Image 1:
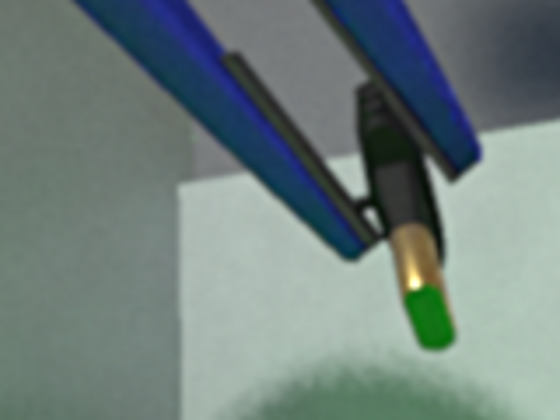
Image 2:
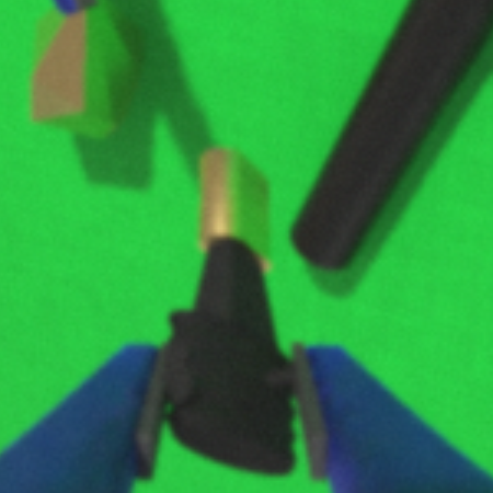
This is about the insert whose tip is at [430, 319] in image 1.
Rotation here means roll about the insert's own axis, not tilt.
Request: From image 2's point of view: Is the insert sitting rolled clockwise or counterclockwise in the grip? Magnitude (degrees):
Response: counterclockwise, 26 degrees
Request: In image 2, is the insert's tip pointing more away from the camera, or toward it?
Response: away
